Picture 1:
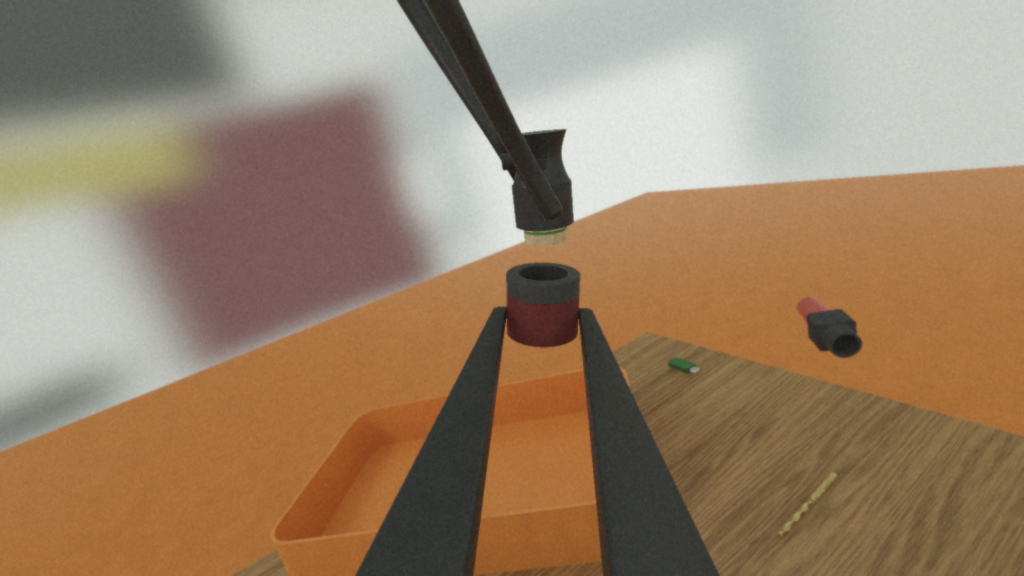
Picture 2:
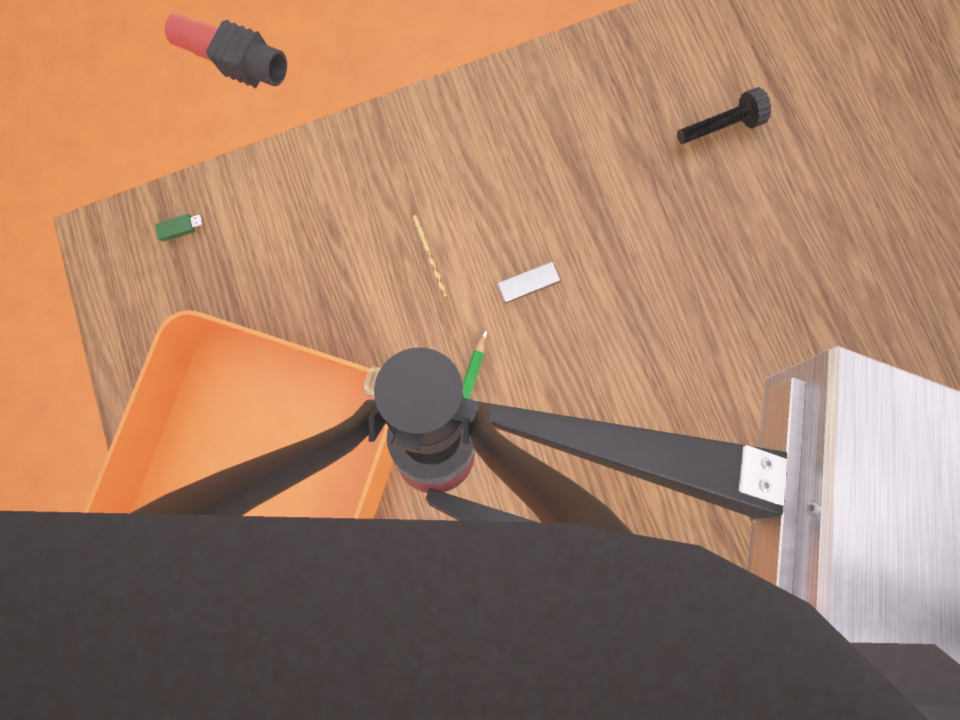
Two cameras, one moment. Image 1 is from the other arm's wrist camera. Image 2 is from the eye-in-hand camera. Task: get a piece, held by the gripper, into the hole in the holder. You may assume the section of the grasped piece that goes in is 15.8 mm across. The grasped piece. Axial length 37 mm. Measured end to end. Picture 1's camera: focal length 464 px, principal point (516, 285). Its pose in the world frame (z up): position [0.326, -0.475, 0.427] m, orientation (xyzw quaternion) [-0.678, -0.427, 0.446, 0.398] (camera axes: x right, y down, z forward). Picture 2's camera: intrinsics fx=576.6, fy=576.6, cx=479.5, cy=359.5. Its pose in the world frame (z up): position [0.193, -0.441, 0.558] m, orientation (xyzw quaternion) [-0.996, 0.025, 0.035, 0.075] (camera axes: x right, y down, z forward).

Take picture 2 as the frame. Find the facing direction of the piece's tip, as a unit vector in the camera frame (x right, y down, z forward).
[-0.02, 0.29, 0.96]
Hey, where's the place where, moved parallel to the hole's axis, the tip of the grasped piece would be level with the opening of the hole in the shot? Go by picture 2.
(431, 432)
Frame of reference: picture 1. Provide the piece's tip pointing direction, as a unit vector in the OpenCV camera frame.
[0.11, 0.93, 0.35]
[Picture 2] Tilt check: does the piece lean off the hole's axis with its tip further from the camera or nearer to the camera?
Further
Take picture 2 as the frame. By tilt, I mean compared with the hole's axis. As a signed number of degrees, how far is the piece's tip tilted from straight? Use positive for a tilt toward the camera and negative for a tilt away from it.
-6°
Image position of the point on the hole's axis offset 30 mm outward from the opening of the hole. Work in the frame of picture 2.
(424, 404)
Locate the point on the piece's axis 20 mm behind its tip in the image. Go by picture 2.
(423, 405)
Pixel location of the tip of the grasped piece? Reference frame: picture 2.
(428, 420)
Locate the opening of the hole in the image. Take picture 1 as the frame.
(543, 272)
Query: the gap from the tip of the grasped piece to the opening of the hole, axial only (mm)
12.4
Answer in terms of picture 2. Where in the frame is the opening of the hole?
(431, 435)
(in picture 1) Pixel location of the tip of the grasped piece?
(546, 240)
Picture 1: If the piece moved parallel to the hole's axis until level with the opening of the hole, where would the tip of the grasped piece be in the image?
(545, 272)
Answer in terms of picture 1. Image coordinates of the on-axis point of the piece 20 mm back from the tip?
(541, 184)
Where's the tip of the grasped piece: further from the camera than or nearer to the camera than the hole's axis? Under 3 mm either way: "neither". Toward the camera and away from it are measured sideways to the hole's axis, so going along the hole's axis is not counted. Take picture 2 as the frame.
neither
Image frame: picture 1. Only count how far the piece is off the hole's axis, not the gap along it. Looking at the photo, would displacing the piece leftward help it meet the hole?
Yes
